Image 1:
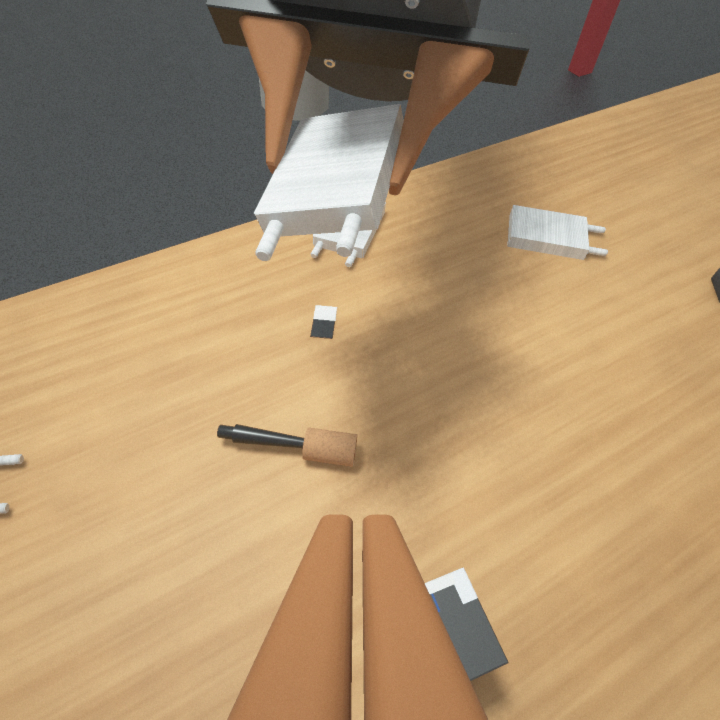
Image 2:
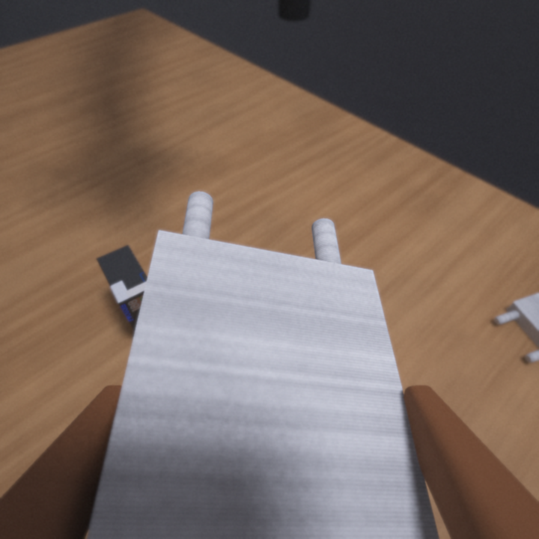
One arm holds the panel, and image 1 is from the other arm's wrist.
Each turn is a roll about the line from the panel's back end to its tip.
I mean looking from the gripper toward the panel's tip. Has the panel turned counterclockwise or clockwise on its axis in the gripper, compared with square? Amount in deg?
clockwise, 17°

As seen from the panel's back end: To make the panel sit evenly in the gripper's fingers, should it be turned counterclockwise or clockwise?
counterclockwise
